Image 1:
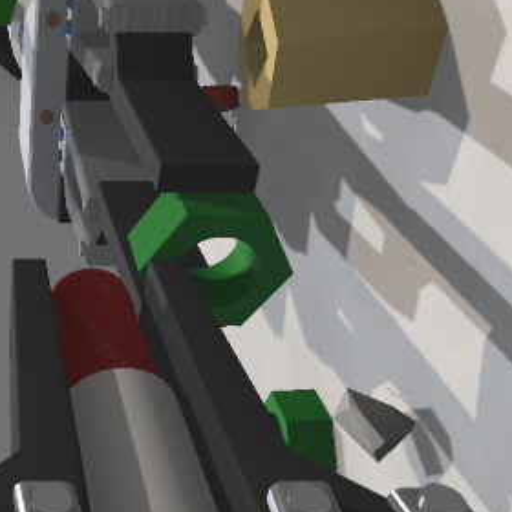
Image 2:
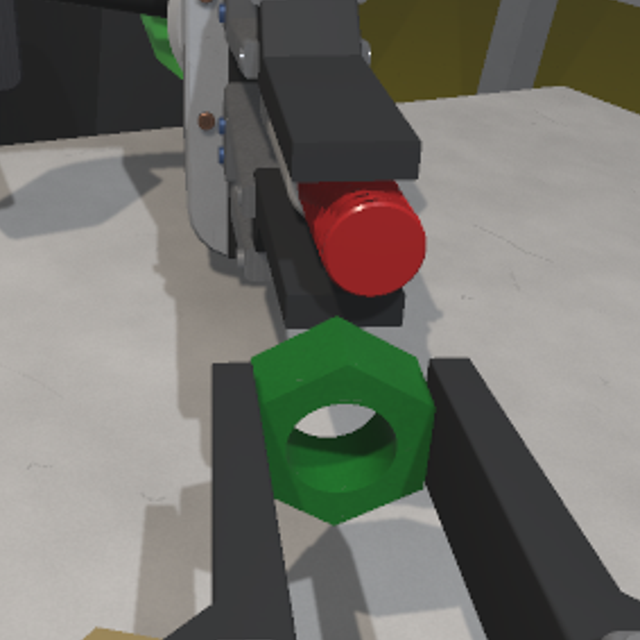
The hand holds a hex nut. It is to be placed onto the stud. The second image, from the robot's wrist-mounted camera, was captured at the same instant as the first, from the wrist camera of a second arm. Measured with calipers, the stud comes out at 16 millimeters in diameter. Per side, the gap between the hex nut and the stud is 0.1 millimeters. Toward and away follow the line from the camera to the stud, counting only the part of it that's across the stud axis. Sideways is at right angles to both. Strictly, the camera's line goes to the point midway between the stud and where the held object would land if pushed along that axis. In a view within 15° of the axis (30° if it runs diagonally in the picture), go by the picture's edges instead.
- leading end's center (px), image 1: (216, 273)
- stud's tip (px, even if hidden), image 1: (88, 300)
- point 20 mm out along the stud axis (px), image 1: (74, 248)
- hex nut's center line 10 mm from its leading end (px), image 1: (203, 245)
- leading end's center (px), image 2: (330, 395)
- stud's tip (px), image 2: (375, 251)
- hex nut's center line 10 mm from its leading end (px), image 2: (338, 434)
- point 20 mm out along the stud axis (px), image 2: (406, 315)
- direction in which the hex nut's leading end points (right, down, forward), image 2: [0.02, -0.50, 0.87]
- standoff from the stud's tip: 1.2 mm
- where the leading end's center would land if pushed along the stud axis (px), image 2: (329, 391)
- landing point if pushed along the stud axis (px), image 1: (217, 276)
